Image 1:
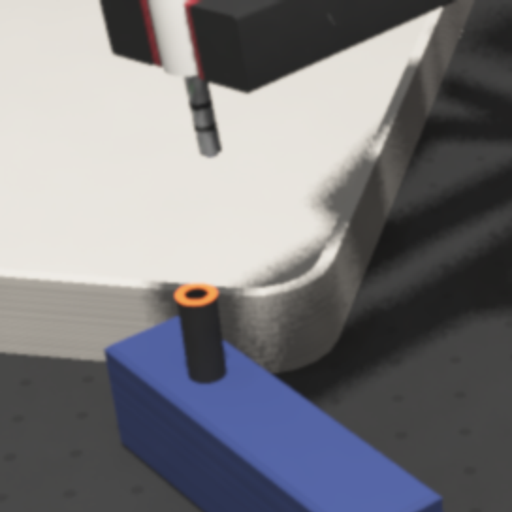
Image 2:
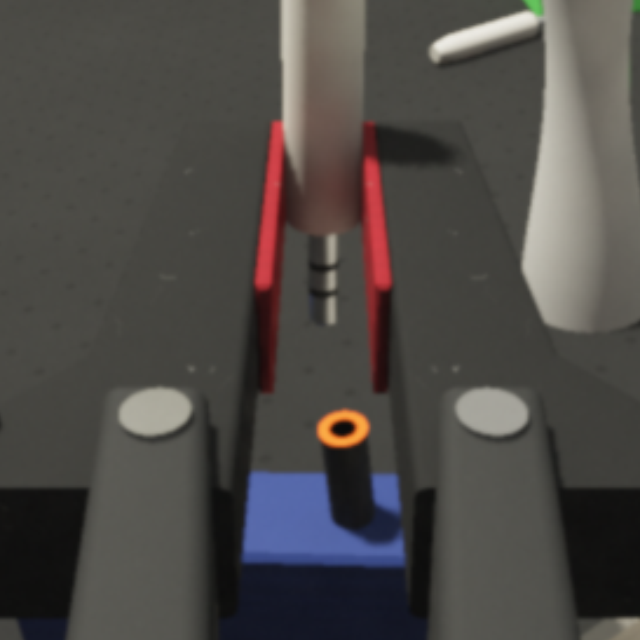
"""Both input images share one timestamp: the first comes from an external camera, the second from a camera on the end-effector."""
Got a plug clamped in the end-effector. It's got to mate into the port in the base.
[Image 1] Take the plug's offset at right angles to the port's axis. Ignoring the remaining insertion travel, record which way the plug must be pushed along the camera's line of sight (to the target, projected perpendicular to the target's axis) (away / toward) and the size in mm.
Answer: Toward, 3.4 mm
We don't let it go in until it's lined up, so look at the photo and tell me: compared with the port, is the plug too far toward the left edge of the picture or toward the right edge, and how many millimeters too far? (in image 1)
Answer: Toward the right edge, 5.1 mm
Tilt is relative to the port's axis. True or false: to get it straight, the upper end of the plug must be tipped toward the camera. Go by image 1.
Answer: True
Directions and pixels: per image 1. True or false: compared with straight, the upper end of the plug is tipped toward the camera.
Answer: False
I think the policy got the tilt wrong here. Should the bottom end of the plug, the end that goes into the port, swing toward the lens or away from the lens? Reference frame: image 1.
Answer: away
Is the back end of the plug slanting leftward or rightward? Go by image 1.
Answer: It slants leftward.
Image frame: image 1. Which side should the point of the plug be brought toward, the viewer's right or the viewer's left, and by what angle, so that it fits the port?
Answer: The viewer's left, 4.3°
